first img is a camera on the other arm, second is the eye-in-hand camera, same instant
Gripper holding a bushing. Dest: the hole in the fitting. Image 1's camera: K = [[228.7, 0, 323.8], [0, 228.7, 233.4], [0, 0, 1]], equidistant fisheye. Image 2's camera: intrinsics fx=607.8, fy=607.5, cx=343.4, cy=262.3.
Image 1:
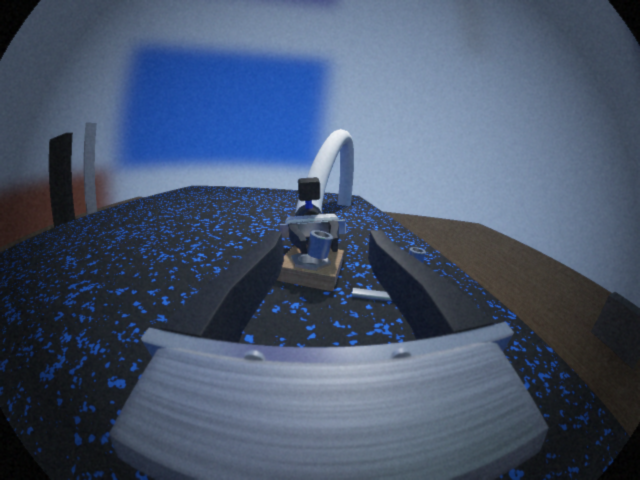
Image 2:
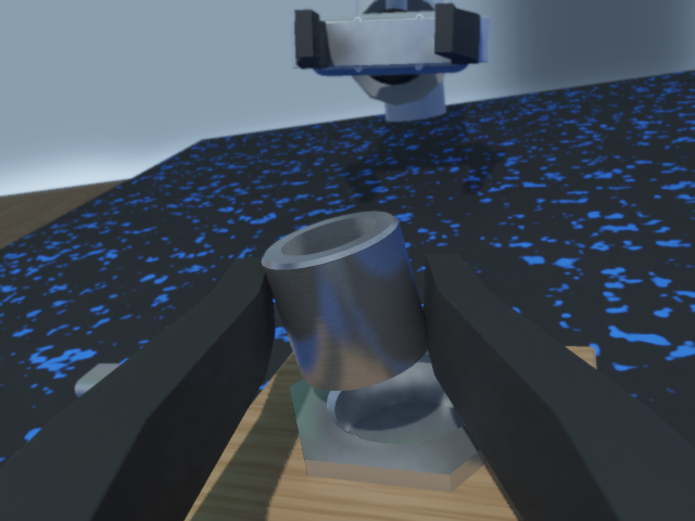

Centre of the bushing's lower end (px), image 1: [317, 254]
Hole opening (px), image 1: [310, 258]
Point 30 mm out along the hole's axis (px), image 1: [312, 237]
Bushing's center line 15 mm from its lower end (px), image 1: [319, 243]
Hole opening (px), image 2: [404, 393]
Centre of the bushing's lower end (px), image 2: [365, 352]
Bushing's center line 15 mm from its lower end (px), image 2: [345, 292]
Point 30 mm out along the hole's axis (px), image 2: [388, 267]
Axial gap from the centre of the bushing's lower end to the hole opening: 9 mm
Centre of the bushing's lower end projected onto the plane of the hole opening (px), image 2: [370, 387]
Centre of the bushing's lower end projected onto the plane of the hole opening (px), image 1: [316, 260]
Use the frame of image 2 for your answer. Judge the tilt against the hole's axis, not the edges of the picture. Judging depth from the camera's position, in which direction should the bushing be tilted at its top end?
Toward the camera's position
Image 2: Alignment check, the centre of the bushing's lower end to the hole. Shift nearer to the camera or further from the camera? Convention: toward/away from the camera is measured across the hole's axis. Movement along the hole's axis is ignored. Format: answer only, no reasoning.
Nearer
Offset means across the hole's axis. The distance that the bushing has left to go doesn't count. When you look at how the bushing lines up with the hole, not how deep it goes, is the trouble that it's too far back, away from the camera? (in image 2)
Yes
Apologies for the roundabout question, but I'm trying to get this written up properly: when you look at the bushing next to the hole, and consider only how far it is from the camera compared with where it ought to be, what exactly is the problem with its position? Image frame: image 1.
It's too close to the camera
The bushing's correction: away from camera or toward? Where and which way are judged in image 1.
Away from the camera.
